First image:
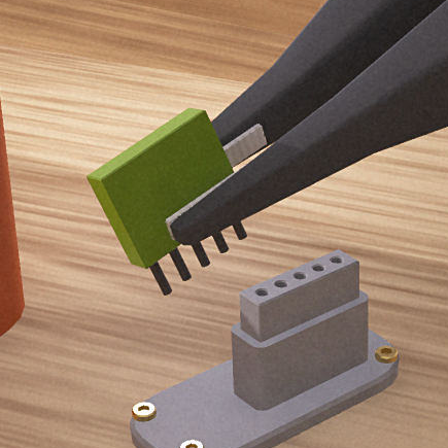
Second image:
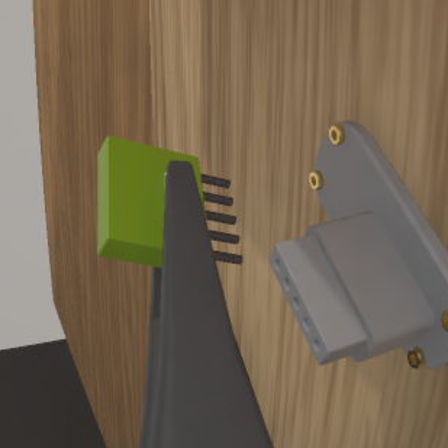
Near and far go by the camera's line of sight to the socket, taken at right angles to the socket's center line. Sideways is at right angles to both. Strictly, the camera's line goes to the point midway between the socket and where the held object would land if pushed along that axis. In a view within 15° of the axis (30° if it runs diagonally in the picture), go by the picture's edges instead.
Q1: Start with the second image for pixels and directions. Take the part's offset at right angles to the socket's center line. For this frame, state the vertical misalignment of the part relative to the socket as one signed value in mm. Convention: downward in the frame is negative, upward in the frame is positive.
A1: +20.3 mm

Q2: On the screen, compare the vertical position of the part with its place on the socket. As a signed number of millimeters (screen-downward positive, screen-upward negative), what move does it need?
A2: +20.3 mm

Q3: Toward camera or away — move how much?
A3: 3.9 mm toward the camera.

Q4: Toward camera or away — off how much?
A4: 3.9 mm away from the camera.

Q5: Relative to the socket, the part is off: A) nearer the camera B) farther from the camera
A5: B

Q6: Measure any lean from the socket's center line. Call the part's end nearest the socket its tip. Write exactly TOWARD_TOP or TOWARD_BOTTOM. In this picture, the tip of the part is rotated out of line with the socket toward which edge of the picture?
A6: TOWARD_BOTTOM
